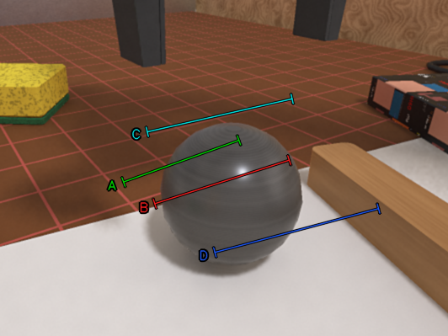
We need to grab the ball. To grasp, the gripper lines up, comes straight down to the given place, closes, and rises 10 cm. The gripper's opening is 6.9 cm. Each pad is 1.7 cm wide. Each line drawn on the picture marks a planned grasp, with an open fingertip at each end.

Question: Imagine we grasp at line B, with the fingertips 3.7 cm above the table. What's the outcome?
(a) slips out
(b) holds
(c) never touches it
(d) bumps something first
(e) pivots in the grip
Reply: b
